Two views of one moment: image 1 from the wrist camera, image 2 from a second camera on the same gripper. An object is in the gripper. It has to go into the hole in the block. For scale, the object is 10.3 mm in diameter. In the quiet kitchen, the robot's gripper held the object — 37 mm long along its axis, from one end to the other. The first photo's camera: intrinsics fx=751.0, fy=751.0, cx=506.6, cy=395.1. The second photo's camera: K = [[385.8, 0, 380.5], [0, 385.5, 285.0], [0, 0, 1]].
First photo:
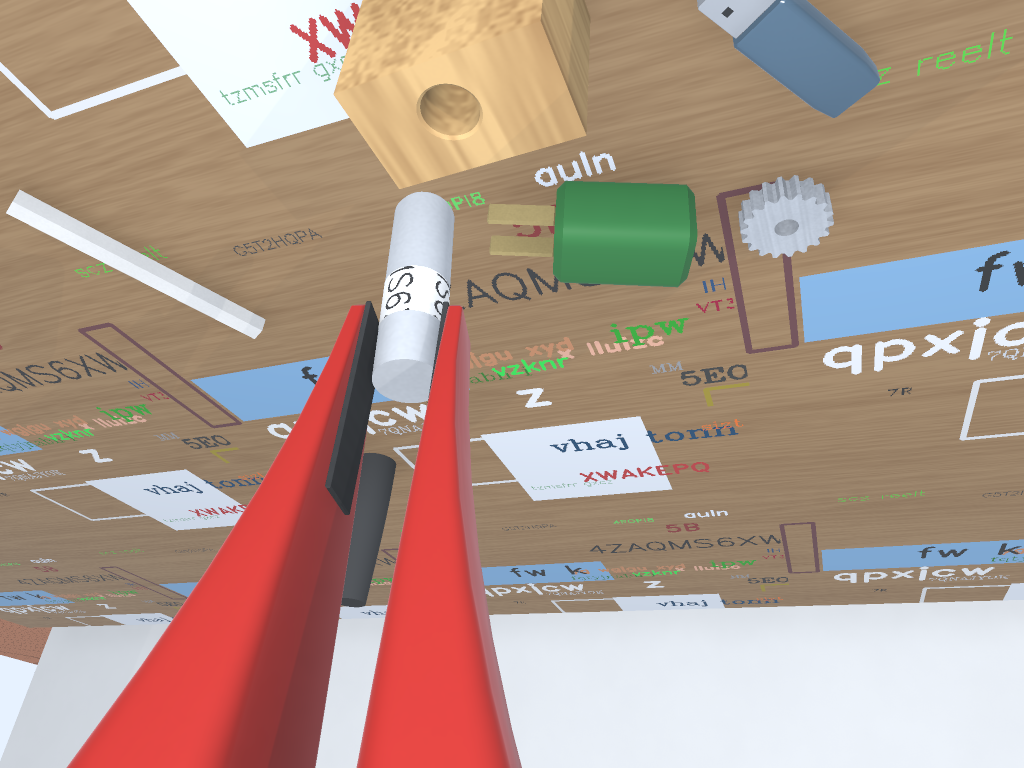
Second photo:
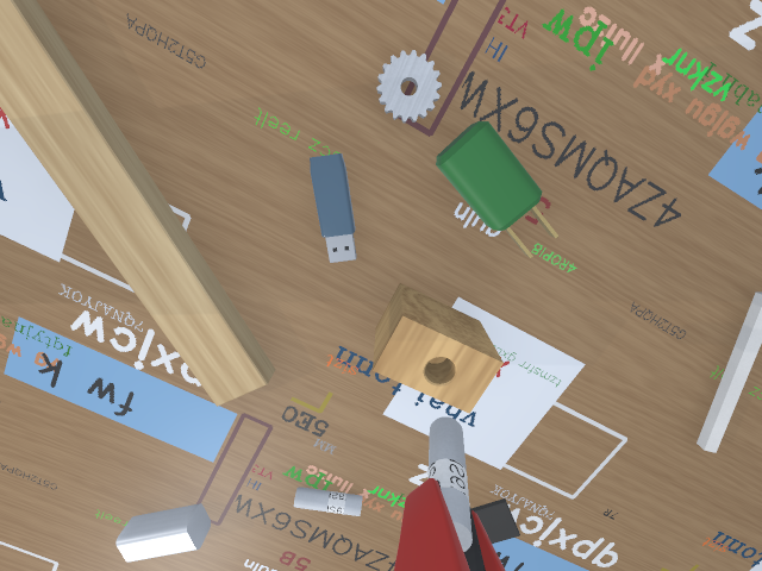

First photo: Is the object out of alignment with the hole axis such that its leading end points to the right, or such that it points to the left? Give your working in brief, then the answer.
Leading end at (424, 213)
30 mm back along its center line: (411, 344)
If it were straight, that would be at (398, 355)
The difference has a component of 10.9 px to the right
At about 6.69 px/mm, that's 10.9 / 6.69 = 1.6 mm
Its tail end leans asin(1.6 / 30) = 3° that way, so its leading end points to the left
Answer: left
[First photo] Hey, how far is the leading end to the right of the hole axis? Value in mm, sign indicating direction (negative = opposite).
-1.1
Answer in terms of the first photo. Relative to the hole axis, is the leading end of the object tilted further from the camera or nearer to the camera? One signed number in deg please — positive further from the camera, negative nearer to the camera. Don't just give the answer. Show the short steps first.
If it were straight, the object would be seen about 46° from end-on
It's seen about 40° from end-on
Its tail end leans 46 - 40 = 6° nearer to the camera, so its leading end points further from the camera
Answer: 6
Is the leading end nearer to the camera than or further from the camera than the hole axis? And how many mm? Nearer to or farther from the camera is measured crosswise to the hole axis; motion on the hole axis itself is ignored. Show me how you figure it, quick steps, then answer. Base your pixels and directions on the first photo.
The first photo: leading end at (424, 213), hole at (449, 113)
The second photo: leading end at (446, 429), hole at (440, 371)
Let g be the gap along the axis, d the offset away from the first photo's camera, and s the offset to the right in the first photo
s ≈ -1.1 mm
In the first photo it looks 16.9 mm out along the axis: 0.63 g + 0.78 d = 16.9
In the second photo it looks -2.6 mm across the axis (right is positive): 0.97 d - 0.23 s = -2.6
Solving: g = 30.5 mm, d = -2.9 mm
Answer: 2.9 mm nearer
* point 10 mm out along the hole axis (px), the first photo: (443, 147)
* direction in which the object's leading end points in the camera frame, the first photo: [0.00, -0.80, 0.60]
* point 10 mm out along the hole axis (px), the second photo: (444, 385)
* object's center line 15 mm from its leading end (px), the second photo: (447, 464)
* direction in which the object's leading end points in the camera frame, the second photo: [0.14, -0.31, 0.94]
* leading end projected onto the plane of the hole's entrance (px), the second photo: (434, 376)
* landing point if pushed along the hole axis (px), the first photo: (446, 99)
